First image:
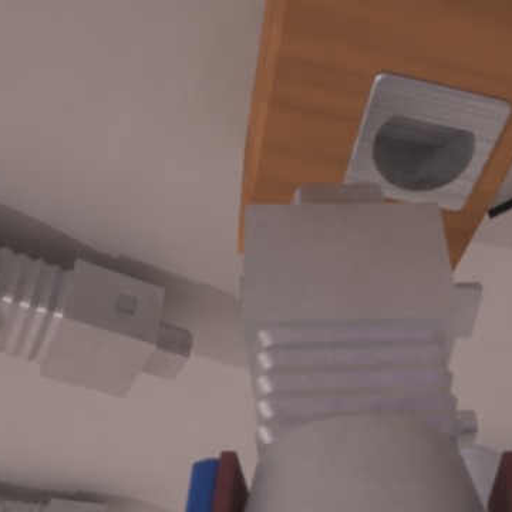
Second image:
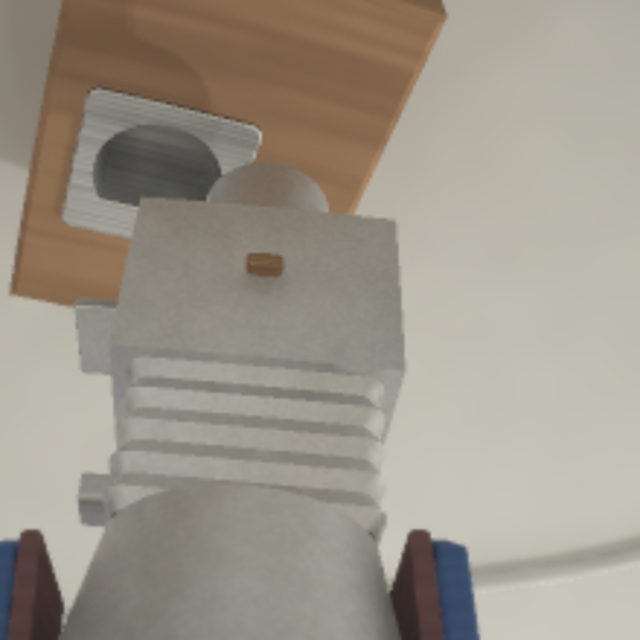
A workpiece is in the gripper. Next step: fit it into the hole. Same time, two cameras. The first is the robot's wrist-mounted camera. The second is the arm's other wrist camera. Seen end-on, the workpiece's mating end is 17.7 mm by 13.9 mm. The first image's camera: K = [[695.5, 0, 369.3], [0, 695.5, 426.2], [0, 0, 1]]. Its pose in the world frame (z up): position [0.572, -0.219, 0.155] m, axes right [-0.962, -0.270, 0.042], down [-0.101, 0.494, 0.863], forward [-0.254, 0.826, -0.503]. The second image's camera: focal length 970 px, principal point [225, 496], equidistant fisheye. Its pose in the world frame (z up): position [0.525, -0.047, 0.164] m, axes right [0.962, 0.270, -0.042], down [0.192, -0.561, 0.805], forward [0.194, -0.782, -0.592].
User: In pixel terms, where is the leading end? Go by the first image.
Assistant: [338, 204]
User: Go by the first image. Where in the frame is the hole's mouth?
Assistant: [423, 150]
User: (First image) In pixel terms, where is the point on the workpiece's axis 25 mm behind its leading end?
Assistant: [346, 300]
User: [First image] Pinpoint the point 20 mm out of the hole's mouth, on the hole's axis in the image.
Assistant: [432, 223]
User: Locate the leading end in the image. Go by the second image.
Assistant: [267, 208]
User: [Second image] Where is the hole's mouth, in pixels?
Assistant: [156, 178]
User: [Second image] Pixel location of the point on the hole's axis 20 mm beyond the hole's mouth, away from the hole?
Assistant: [143, 259]
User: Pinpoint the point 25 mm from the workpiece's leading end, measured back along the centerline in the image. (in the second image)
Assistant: [257, 333]
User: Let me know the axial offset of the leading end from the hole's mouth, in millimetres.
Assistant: 11.2
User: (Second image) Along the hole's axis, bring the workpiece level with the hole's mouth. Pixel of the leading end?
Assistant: [267, 165]
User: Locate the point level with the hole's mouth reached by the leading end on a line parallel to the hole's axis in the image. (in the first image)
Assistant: [337, 165]
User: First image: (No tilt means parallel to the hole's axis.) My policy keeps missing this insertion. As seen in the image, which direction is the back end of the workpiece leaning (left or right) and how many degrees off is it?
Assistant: Right, 2 degrees
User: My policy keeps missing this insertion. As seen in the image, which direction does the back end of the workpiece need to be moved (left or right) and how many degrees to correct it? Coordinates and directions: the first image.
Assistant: Left, 2 degrees
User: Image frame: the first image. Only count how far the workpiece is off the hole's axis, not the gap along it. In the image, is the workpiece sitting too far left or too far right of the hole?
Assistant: Left
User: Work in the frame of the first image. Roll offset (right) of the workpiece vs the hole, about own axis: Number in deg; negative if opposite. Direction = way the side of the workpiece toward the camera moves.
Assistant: -13
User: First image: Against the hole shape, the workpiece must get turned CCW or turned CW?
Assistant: CW
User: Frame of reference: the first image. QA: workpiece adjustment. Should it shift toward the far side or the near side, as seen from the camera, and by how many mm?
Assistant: Near side, 1.6 mm
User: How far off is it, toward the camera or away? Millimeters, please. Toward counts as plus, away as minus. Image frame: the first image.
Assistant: -1.6 mm
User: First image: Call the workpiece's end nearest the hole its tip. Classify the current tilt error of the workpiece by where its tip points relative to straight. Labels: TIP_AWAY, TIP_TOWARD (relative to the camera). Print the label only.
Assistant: TIP_AWAY
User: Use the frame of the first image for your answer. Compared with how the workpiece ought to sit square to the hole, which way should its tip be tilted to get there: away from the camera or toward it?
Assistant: Toward it
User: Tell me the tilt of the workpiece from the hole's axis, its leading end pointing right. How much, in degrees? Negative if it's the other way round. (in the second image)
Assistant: 2
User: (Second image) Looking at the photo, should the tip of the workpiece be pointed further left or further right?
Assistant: It should be pointed further left.
